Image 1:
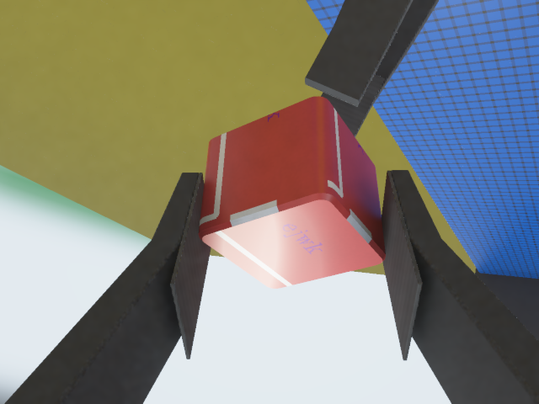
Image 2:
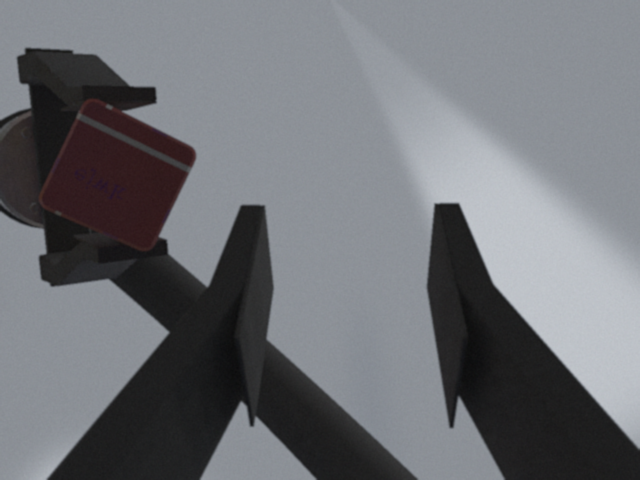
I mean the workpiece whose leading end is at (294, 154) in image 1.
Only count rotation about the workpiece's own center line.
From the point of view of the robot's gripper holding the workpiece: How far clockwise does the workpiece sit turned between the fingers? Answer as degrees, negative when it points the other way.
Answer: -29.1

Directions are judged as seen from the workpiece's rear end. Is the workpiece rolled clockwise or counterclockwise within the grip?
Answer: Counterclockwise

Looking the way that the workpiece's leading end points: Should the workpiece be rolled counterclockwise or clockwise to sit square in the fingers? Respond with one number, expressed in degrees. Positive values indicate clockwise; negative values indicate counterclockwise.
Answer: 29.1

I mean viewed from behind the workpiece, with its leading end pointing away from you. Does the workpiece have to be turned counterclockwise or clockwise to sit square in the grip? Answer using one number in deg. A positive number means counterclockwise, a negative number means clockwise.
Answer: -29.1
